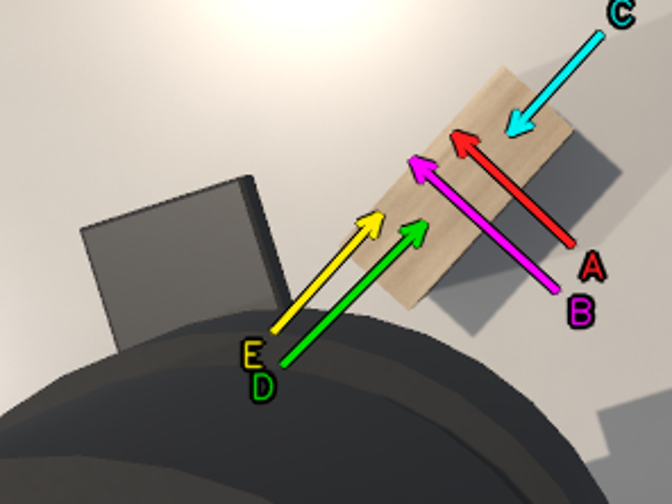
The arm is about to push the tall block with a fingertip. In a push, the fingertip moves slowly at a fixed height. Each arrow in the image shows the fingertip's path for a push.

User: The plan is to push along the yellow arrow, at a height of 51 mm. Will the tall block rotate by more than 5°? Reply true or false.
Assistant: true
